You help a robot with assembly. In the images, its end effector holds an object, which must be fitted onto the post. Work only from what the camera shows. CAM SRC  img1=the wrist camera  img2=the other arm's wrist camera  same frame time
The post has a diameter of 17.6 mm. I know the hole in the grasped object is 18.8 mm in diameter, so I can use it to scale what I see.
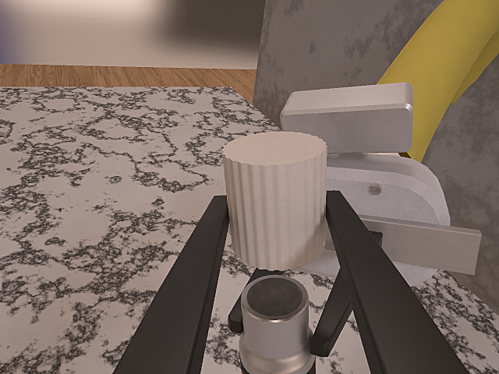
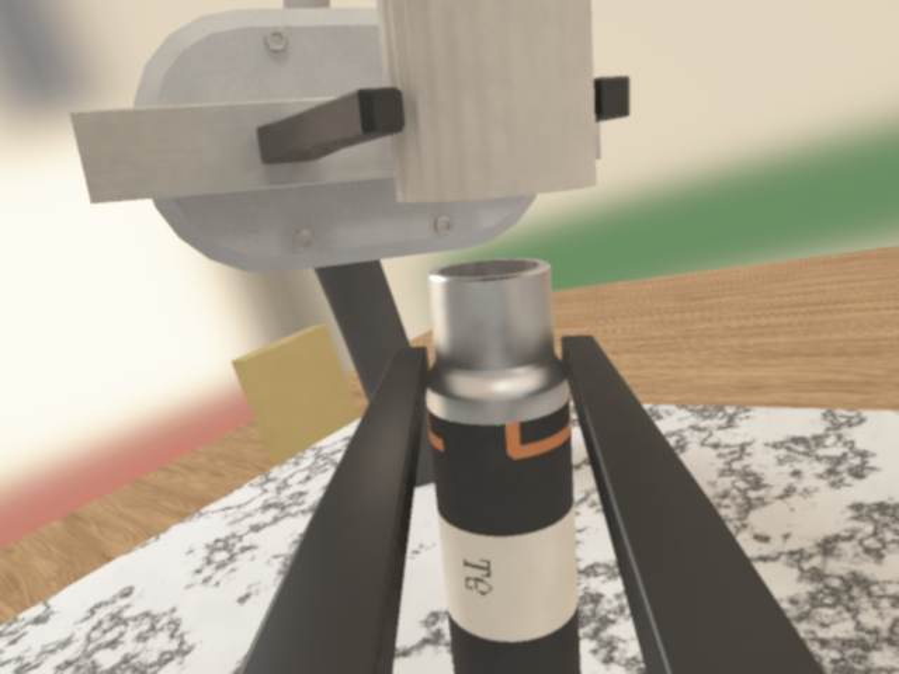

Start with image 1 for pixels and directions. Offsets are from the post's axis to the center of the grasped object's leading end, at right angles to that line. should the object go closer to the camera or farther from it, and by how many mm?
closer to the camera, 8.6 mm
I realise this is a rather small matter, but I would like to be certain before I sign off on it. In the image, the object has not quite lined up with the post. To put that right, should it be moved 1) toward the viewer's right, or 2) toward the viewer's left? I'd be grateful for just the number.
2
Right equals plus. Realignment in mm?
-1.7 mm
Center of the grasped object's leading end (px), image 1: [278, 241]
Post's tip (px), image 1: [274, 295]
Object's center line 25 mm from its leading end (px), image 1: [274, 153]
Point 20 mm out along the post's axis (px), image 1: [270, 229]
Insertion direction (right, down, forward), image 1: [0.07, 0.91, 0.42]
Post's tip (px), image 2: [488, 267]
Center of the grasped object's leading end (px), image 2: [495, 192]
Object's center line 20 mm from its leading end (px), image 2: [484, 18]
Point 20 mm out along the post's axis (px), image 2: [477, 120]
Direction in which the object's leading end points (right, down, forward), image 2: [0.08, 0.96, 0.26]
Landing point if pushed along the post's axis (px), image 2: [501, 277]
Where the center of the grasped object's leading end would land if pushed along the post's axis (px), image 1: [279, 274]
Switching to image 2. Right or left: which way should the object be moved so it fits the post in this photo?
left
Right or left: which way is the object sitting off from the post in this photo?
right
